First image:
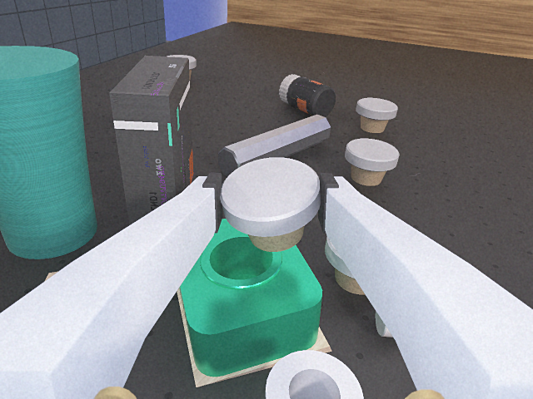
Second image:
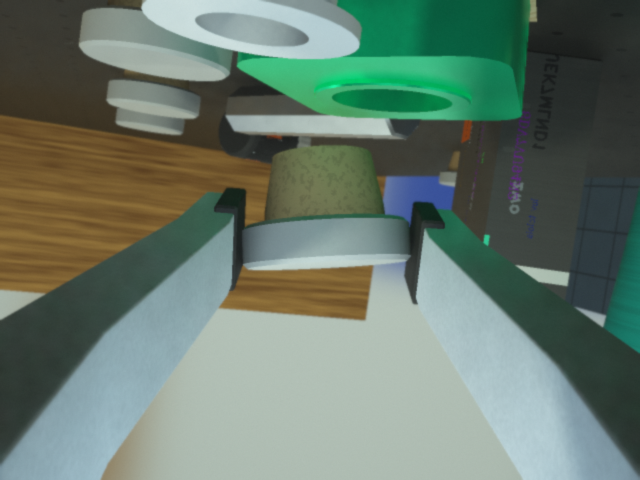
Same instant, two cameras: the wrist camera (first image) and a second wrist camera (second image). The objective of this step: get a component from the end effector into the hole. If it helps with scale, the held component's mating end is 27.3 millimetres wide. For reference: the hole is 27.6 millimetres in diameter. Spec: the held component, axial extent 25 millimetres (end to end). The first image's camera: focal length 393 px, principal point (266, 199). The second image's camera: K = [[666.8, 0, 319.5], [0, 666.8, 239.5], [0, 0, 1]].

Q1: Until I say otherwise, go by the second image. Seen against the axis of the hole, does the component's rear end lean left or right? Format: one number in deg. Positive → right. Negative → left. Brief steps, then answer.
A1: Leading end at (321, 156)
20 mm back along its center line: (326, 242)
If it were straight, that would be at (315, 242)
The difference has a component of 11.3 px right
At about 4.34 px/mm, that's 11.3 / 4.34 = 2.6 mm
Its rear end leans asin(2.6 / 20) = 7° that way, so its leading end points left
Final answer: +7
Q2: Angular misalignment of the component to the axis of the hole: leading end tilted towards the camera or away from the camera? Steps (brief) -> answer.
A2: If it were straight, the component would be seen about 84° from end-on
It's seen about 78° from end-on
Its rear end leans 84 - 78 = 6° towards the camera, so its leading end points away from the camera
Final answer: away
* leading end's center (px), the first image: (276, 231)
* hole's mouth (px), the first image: (241, 256)
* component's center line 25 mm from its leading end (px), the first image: (268, 184)
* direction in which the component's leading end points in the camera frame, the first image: [0.13, 0.76, 0.64]
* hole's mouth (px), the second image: (391, 101)
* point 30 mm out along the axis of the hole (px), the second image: (381, 232)
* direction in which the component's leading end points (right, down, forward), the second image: [-0.05, -1.00, 0.08]
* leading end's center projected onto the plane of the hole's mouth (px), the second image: (325, 97)
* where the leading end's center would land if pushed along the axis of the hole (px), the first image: (276, 256)
